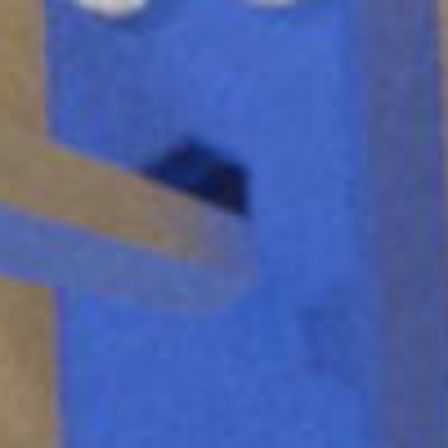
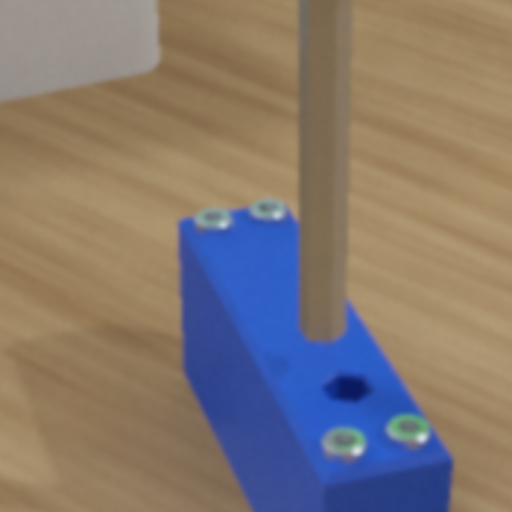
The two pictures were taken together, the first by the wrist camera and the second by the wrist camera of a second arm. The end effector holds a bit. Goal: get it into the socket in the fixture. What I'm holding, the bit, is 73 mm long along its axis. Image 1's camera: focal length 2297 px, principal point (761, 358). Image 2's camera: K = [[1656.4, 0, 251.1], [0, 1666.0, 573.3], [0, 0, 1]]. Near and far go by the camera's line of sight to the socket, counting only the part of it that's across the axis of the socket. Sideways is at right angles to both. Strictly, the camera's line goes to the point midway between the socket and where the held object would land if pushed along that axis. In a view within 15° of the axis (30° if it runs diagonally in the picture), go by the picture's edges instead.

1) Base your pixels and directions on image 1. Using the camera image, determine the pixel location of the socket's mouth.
(192, 200)
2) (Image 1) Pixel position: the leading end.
(205, 260)
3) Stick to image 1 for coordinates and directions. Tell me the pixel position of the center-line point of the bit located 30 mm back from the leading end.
(28, 205)
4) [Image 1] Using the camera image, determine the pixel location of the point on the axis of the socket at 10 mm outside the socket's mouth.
(144, 174)
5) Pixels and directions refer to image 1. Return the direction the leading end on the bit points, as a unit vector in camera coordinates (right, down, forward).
[0.03, 0.04, 1.00]
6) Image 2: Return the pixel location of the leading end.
(322, 333)
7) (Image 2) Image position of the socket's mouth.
(346, 386)
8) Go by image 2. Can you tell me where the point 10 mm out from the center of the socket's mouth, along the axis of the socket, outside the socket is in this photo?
(349, 330)
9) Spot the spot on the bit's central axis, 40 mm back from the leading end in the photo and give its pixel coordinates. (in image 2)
(324, 78)
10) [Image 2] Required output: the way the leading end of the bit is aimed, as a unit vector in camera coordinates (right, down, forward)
[0.02, 0.77, 0.64]
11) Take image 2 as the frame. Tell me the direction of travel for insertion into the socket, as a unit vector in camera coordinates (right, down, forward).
[0.01, 0.75, 0.67]
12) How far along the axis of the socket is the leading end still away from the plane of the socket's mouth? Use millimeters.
7.0 mm
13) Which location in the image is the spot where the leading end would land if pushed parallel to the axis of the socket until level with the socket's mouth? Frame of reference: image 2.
(321, 372)
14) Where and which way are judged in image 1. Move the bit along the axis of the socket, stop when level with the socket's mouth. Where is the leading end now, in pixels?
(236, 274)
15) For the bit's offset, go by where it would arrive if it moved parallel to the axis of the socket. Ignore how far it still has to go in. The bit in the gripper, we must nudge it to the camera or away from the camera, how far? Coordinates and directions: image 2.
To the camera, 3.6 mm.
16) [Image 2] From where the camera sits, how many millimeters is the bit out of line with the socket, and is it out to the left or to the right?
4.0 mm, to the left
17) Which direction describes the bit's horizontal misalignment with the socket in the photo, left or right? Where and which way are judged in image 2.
Left
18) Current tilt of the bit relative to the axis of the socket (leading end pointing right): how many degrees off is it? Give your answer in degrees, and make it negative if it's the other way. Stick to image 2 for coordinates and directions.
1
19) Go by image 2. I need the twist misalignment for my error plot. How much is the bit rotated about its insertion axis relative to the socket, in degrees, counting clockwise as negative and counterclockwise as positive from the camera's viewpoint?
4°
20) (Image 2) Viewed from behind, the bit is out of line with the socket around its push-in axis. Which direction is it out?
Counterclockwise
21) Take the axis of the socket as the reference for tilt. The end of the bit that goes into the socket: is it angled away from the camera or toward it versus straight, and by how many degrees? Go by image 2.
Toward the camera, 2°
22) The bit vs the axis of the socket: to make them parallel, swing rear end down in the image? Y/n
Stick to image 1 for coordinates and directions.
no
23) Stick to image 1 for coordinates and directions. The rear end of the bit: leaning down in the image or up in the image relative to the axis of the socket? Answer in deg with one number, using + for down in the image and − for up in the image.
2
